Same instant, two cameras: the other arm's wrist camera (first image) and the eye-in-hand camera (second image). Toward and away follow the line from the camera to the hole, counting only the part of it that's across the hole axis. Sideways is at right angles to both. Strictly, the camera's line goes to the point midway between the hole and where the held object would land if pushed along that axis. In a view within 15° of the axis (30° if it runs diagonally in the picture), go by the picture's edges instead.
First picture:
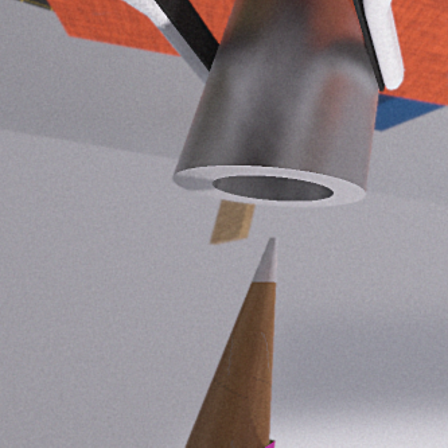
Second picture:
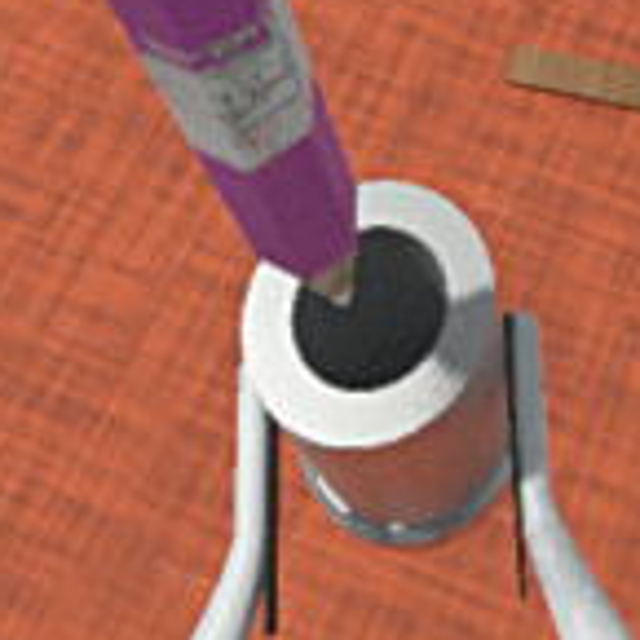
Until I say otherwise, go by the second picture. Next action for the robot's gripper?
It's lined up and straight, so slide it straight in.
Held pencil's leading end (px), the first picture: [273, 237]
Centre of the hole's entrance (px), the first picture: [275, 189]
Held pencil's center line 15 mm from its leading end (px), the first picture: [243, 376]
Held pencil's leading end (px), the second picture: [343, 299]
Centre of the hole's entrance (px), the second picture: [370, 306]
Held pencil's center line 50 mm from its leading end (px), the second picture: [244, 88]
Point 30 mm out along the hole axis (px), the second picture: [324, 202]
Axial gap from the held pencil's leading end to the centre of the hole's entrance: 6.5 mm
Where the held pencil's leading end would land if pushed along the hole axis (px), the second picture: [353, 318]
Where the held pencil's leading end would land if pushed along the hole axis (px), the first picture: [284, 188]
